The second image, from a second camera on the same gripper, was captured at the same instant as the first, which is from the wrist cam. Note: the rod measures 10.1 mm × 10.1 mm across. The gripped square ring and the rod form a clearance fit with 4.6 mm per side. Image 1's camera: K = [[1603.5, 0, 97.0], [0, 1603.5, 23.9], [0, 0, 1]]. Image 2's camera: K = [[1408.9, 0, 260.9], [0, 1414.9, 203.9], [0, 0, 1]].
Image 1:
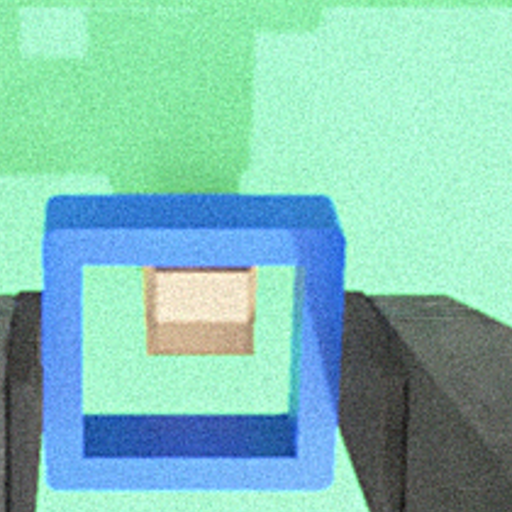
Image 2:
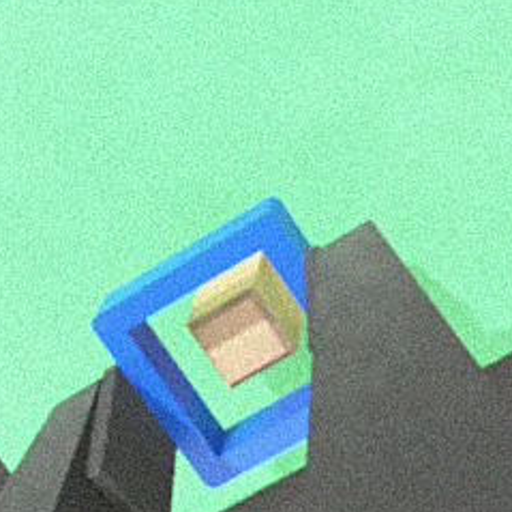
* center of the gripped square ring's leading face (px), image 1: (187, 322)
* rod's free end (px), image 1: (201, 313)
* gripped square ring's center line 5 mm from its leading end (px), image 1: (190, 349)
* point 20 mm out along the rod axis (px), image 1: (217, 435)
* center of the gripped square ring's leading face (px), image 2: (245, 331)
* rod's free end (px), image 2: (240, 341)
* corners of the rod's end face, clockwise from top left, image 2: (194, 331), (249, 298), (286, 352), (231, 383)
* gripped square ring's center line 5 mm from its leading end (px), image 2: (241, 348)
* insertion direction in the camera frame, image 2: [0.09, -0.30, 0.95]
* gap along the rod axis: 0 mm
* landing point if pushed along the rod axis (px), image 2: (245, 330)
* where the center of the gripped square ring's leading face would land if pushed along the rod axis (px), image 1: (186, 320)

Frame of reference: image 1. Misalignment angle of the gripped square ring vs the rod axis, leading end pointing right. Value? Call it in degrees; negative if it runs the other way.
0

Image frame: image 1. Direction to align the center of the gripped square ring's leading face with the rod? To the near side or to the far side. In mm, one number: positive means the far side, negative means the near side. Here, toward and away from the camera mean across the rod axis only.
-1
